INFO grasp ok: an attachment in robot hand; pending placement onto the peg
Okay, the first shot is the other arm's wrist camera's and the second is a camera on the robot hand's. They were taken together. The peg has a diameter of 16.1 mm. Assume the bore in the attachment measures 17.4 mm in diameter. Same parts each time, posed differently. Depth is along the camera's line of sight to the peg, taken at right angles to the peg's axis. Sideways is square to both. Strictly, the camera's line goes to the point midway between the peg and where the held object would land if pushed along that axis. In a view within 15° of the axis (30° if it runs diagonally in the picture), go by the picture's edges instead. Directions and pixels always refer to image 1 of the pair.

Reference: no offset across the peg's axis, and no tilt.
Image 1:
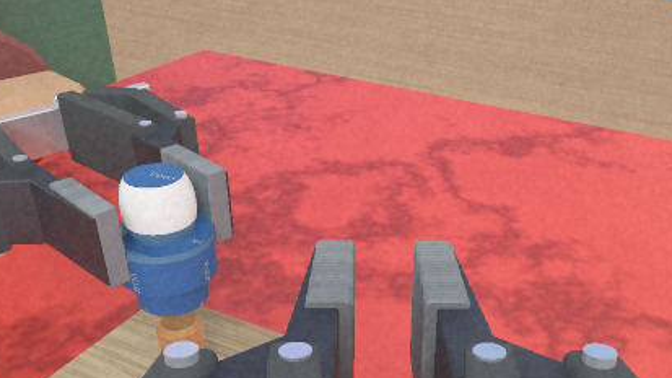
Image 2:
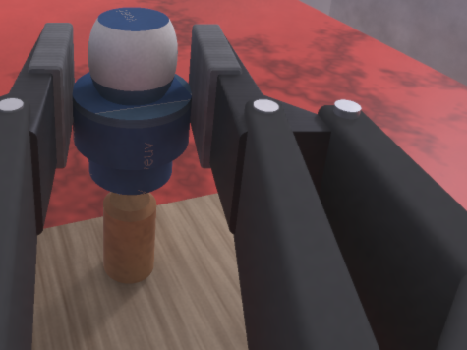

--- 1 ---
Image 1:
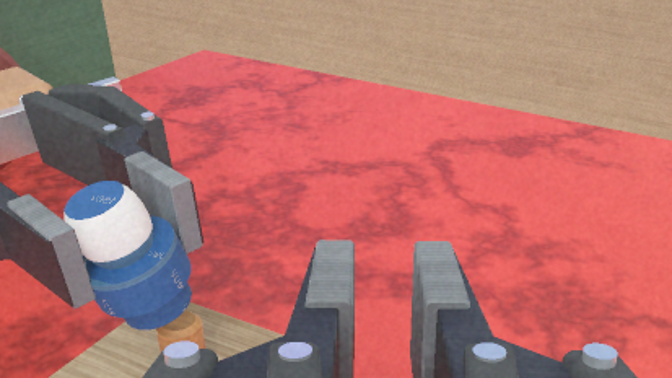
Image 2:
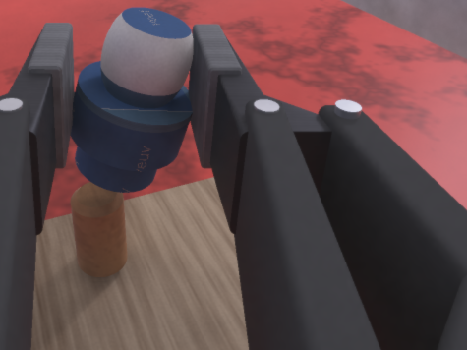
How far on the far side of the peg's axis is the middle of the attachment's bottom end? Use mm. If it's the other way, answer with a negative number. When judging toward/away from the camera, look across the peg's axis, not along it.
-2.8
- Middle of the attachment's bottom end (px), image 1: [158, 303]

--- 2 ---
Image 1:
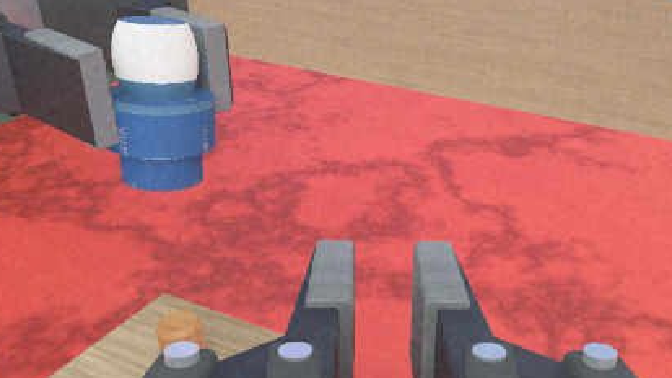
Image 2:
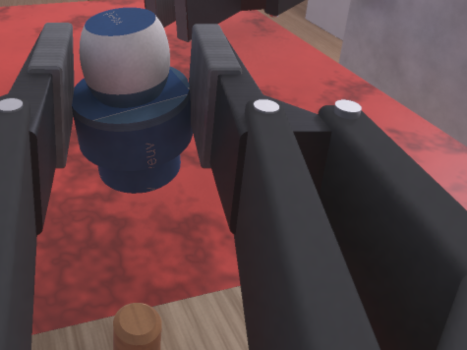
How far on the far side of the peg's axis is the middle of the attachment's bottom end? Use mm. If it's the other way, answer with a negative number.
-3.8
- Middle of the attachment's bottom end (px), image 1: [163, 178]

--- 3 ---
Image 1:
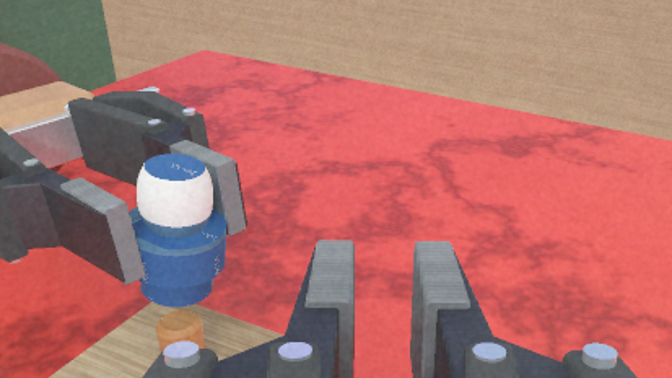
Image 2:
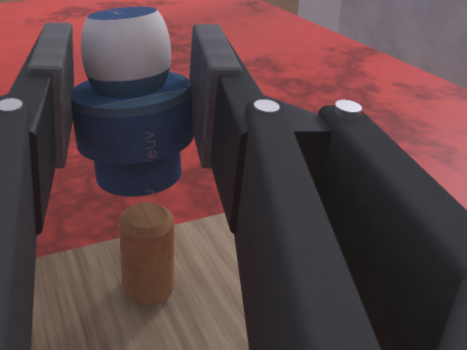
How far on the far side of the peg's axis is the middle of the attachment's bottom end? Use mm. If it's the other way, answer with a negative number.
+1.2
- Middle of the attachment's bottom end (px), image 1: [177, 286]

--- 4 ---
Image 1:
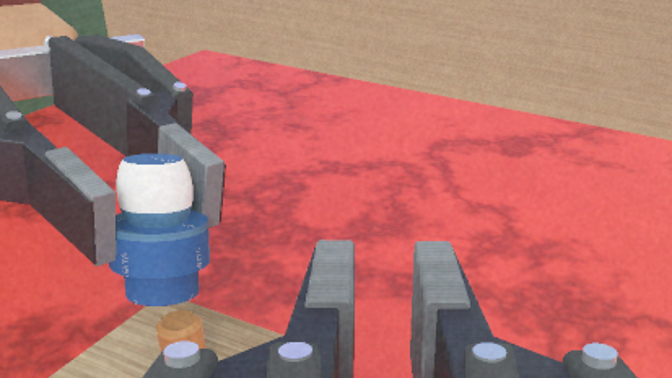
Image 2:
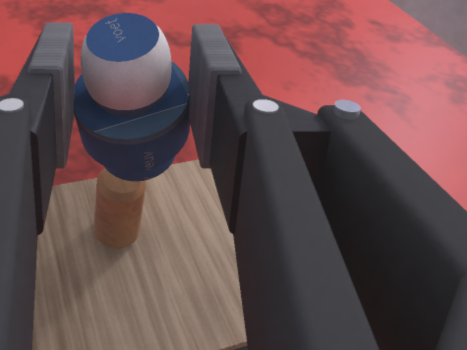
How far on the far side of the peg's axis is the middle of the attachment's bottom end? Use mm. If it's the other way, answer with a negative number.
-1.9
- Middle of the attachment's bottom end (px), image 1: [163, 293]

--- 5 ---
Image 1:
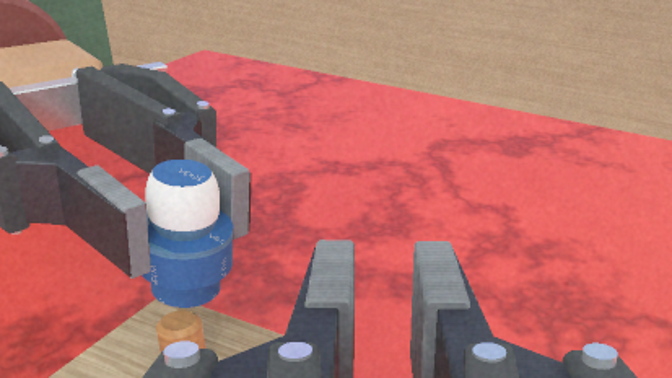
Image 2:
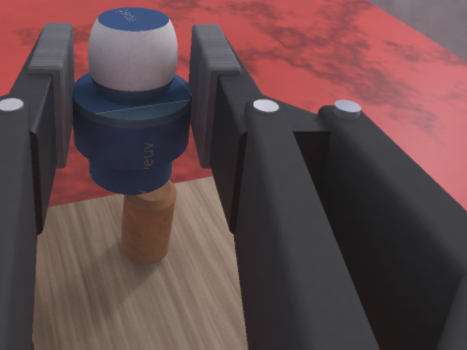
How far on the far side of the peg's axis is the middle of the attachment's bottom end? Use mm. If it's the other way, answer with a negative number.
+6.0
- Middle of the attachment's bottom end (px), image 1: [186, 287]
